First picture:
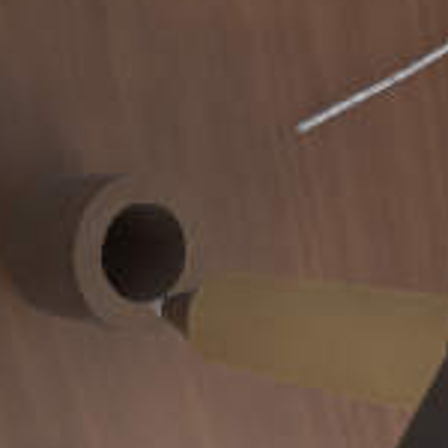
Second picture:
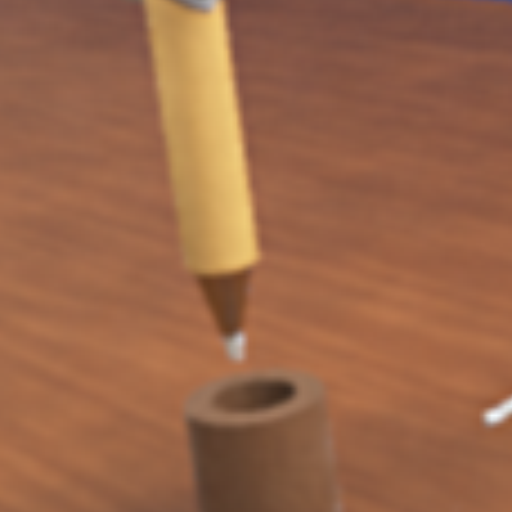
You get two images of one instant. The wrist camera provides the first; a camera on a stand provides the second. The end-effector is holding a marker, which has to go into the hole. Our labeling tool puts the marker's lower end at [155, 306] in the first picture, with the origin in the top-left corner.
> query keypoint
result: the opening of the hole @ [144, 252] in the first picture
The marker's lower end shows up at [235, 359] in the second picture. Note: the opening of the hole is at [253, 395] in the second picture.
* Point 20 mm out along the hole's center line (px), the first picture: [197, 257]
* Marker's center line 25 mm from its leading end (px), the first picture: [229, 319]
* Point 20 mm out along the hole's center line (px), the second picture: [242, 317]
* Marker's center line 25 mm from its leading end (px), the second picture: [220, 257]
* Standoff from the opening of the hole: 13.8 mm
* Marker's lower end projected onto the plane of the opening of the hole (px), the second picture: [243, 414]
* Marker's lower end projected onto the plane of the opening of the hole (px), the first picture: [121, 299]

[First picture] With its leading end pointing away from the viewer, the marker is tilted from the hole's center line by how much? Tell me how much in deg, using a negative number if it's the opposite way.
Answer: 0

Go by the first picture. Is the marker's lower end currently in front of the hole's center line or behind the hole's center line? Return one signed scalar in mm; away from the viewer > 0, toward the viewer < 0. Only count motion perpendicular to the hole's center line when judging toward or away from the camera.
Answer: -4.2

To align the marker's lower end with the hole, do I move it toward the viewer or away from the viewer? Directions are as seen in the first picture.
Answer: Away

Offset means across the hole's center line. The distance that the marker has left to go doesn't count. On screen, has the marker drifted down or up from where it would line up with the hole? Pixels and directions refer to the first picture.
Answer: Down
